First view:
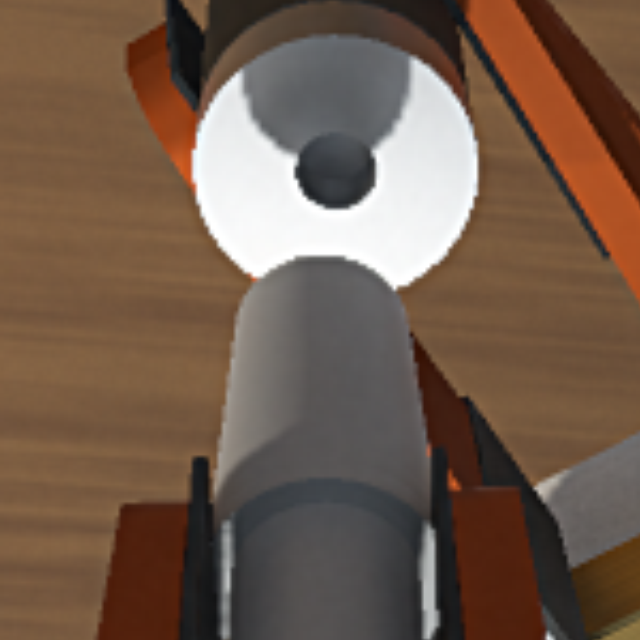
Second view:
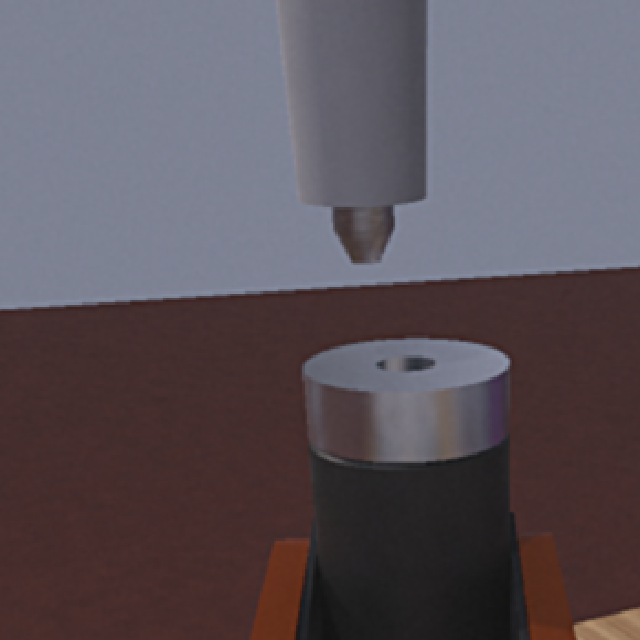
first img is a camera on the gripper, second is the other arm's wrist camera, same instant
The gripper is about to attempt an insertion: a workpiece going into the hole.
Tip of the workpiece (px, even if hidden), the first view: [321, 295]
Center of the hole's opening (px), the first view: [336, 171]
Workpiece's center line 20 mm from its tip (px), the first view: [324, 468]
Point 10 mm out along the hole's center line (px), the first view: [338, 243]
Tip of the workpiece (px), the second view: [365, 261]
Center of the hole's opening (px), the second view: [406, 363]
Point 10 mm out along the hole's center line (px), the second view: [401, 239]
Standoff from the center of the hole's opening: 8.9 mm
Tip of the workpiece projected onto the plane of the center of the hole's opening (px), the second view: [371, 373]
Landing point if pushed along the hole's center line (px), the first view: [320, 230]
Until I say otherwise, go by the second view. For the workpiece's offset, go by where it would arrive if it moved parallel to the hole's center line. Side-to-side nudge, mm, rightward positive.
2.9 mm
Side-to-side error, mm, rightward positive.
-2.9 mm
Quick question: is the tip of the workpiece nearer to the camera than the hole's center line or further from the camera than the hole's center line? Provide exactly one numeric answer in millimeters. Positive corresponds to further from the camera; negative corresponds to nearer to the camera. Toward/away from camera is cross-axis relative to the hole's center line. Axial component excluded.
-2.7
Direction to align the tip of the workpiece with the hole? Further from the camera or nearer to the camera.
Further
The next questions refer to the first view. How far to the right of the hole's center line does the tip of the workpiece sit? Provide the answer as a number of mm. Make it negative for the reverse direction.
-1.0
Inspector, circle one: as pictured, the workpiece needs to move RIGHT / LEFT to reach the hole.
Right
